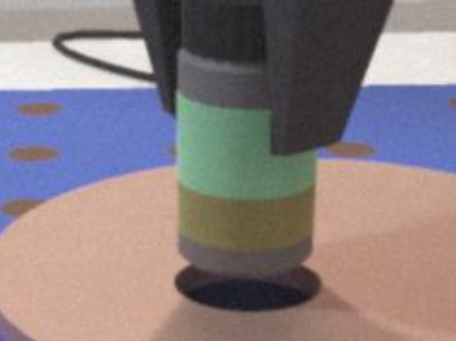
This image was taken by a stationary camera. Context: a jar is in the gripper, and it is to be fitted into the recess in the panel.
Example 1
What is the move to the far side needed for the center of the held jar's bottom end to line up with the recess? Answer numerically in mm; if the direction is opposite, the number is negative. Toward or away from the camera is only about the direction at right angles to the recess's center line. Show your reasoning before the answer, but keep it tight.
Lower end at (244, 255), recess at (248, 282)
Gap along the axis ≈ 6.3 mm
Pushed straight in, it lands at (244, 279)
Its miss has a component of 2.3 px to the far side
Scale that way ≈ 1.59 px/mm
Offset = 2.3 / 1.59 = 1.4 mm
Answer: -1.4

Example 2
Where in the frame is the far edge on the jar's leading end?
(245, 234)

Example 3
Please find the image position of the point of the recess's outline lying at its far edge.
(248, 254)

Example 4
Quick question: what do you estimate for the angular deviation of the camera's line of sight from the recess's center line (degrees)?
68

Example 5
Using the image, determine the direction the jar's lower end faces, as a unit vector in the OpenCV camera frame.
[0.00, 0.87, 0.49]

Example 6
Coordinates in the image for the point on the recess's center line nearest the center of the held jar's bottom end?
(248, 257)

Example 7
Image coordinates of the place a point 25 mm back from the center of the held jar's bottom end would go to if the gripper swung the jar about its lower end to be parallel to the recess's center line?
(247, 153)
